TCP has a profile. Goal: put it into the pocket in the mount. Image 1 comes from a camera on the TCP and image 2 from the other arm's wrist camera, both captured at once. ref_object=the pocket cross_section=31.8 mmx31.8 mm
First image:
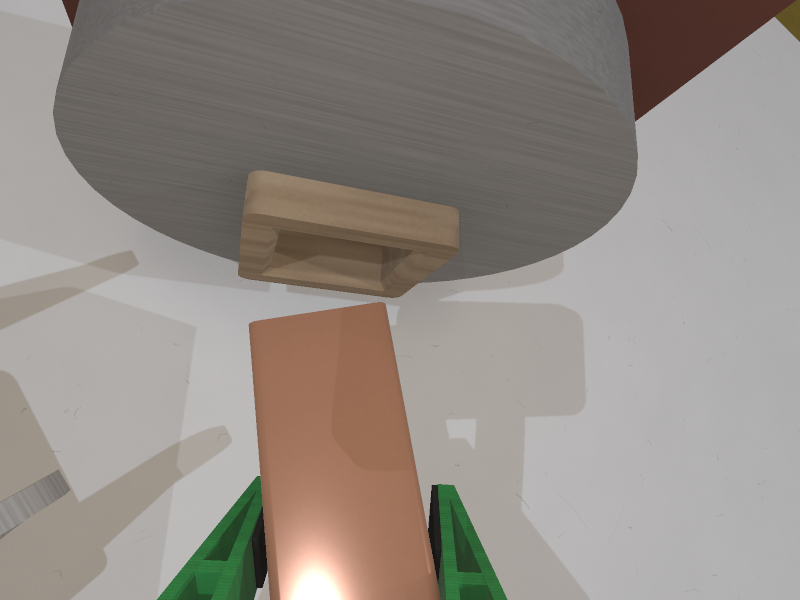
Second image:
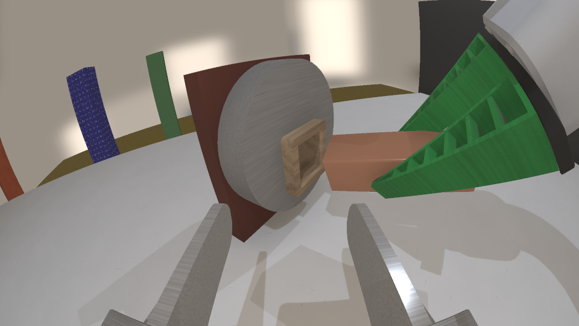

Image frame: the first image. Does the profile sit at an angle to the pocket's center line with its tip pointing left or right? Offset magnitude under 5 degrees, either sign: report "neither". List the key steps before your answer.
Tip at (323, 333)
50 mm back along its center line: (354, 560)
If it were straight, that would be at (304, 560)
The difference has a component of 48.7 px right
At about 4.76 px/mm, that's 48.7 / 4.76 = 10.2 mm
Its tail end leans asin(10.2 / 50) = 12° that way, so its tip points left
So: left

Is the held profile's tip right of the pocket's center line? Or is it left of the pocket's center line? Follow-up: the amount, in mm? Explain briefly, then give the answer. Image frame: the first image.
Tip at (323, 333), pocket at (337, 264)
Gap along the axis ≈ 18.3 mm
Pushed straight in, it lands at (329, 261)
Its miss has a component of 8.1 px left
Scale that way ≈ 3.98 px/mm
Offset = 8.1 / 3.98 = 2.0 mm
So: 2.0 mm left

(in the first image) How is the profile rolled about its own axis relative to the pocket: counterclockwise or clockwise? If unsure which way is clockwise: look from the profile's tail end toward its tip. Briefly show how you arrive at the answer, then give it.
Across its tip, its midline runs from (261, 343) to (384, 323)
Matched to the pocket, that would run from (259, 337) to (382, 329)
So it's rolled about 15° counterclockwise
So: counterclockwise

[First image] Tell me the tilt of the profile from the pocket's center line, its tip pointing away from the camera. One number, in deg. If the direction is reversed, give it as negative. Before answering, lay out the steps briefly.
If it were straight, the profile would be seen about 79° from end-on
It's seen about 71° from end-on
Its tail end leans 79 - 71 = 8° closer to the camera, so its tip points farther from the camera
So: 8

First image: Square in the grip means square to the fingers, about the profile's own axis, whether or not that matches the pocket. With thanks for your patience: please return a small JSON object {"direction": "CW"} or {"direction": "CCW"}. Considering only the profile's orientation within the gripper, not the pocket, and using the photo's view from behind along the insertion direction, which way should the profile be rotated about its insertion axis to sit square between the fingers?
{"direction": "CCW"}

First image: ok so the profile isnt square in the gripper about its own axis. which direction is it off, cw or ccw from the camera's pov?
cw
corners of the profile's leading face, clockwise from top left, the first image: (246, 322), (386, 300), (383, 342), (272, 360)
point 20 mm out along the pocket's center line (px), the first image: (331, 342)
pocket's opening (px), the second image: (312, 157)
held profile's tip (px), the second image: (332, 162)
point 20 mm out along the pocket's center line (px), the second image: (335, 163)
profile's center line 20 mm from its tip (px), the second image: (359, 162)
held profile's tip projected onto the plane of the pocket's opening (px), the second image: (310, 157)
